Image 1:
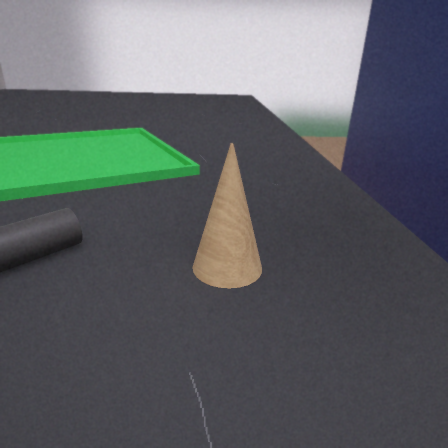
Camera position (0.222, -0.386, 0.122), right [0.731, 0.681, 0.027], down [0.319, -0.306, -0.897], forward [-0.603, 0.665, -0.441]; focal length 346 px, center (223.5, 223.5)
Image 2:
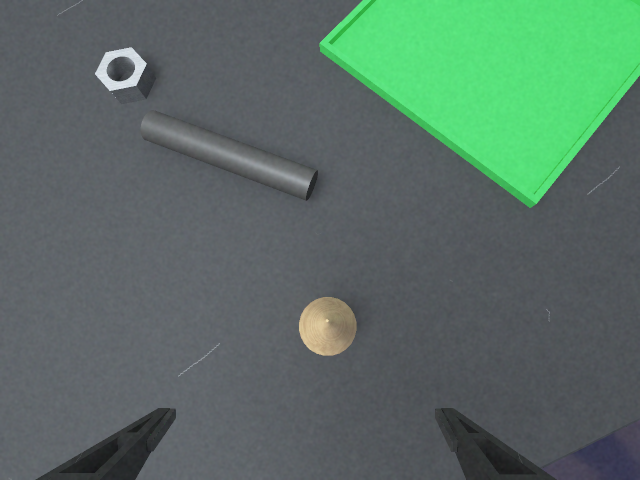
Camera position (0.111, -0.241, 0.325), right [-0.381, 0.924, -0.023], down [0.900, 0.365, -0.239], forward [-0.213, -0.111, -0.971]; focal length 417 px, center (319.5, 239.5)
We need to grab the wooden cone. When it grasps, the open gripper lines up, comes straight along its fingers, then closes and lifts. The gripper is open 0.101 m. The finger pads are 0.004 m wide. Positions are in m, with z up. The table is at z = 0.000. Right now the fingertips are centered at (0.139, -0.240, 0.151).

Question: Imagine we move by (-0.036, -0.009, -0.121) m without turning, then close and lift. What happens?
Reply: It's held firmly, and lifts cleanly.

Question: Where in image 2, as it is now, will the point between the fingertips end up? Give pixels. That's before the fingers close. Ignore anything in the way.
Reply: (323, 327)

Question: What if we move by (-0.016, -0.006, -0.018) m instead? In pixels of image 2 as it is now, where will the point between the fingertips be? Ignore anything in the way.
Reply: (309, 363)

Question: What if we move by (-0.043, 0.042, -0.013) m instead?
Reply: (434, 349)

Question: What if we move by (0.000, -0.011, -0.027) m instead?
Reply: (285, 393)

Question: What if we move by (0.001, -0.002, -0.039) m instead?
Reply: (304, 399)
